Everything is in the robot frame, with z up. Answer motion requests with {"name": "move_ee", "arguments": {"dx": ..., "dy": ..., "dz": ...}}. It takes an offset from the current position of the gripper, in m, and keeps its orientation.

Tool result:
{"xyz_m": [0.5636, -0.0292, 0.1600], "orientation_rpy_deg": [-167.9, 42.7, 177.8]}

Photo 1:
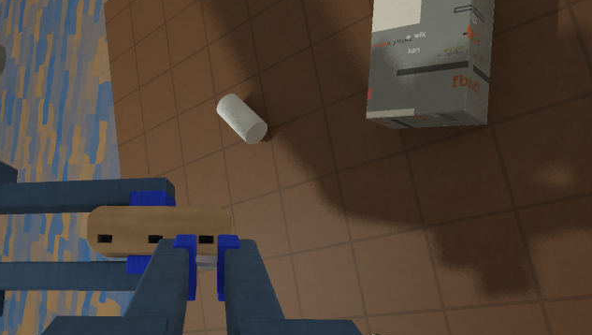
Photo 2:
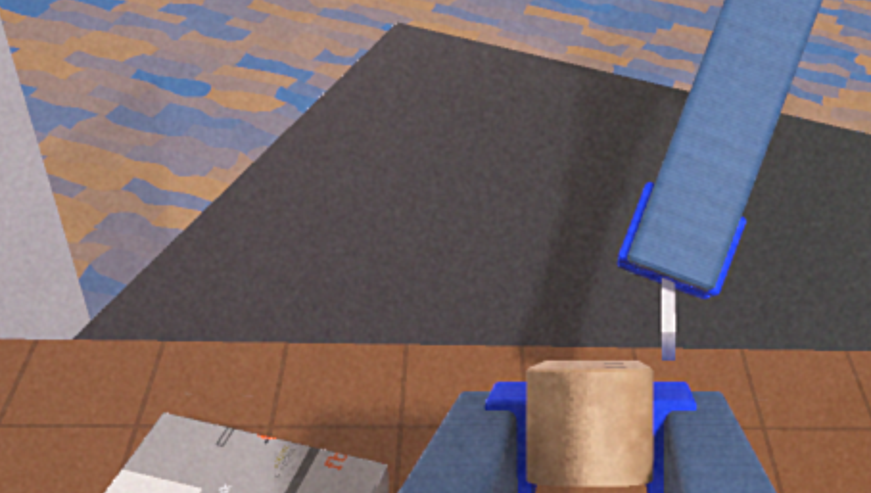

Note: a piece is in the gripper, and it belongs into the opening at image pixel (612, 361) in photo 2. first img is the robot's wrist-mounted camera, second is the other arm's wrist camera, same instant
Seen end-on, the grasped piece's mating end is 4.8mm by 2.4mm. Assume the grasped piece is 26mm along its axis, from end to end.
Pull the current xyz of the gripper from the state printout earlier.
[0.5636, -0.0292, 0.1600]
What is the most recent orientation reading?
[-167.9, 42.7, 177.8]
